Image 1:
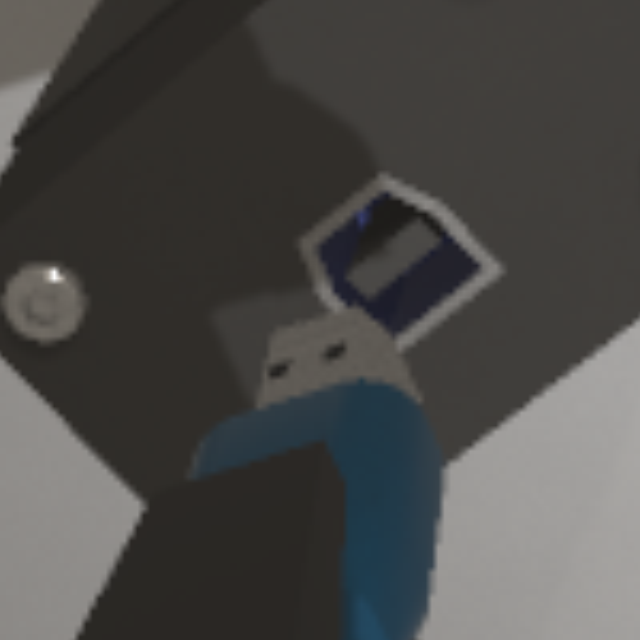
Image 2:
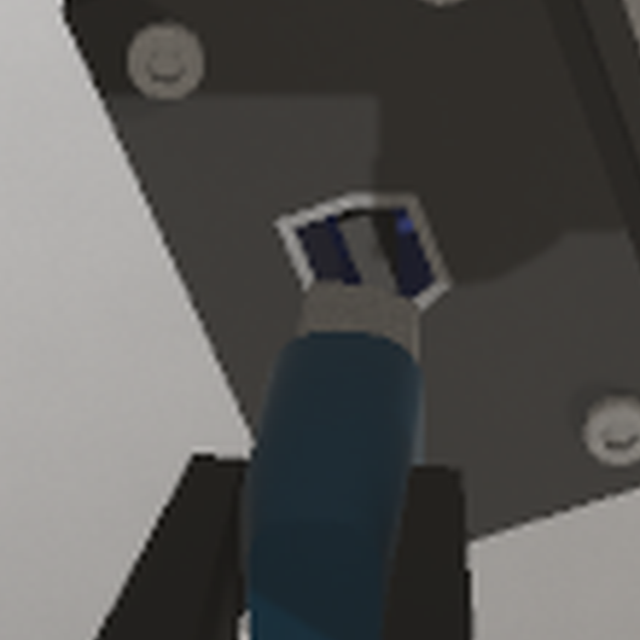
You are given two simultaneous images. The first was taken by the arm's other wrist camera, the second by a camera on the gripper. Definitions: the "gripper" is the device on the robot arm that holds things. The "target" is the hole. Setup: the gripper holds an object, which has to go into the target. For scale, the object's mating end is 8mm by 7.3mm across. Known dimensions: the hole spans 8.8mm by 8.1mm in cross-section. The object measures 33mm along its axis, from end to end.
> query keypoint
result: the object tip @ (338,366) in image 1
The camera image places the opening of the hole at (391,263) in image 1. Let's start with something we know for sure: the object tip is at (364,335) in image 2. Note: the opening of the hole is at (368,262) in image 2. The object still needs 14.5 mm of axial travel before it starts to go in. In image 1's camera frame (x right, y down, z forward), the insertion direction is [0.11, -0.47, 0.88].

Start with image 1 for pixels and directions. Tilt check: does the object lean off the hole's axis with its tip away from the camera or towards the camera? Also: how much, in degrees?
2° towards

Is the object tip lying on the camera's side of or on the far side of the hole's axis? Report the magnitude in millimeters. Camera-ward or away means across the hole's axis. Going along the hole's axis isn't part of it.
1.1 mm to the far side

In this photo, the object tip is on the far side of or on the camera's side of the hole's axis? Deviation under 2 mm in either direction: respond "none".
none

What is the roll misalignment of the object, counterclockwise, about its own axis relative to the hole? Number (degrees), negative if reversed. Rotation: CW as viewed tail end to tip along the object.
-21

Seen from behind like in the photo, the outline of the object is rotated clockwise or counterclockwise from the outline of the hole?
clockwise

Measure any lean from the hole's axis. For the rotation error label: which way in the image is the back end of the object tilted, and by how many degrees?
Right, 4°

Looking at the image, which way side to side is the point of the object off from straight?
Left

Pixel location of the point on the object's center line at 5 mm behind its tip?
(331,406)

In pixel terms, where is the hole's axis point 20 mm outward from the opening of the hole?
(346,395)

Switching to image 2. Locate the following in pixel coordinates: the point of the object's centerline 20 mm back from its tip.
(335,490)

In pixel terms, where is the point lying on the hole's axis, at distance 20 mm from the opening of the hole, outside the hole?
(366,393)

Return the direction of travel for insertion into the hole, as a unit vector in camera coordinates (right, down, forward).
[-0.03, -0.50, 0.87]

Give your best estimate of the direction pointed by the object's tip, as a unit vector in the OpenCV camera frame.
[0.06, -0.53, 0.85]

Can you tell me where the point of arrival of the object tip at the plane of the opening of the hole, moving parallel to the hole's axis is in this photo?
(365,243)

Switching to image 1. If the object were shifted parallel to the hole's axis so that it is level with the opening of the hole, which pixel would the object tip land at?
(371,273)
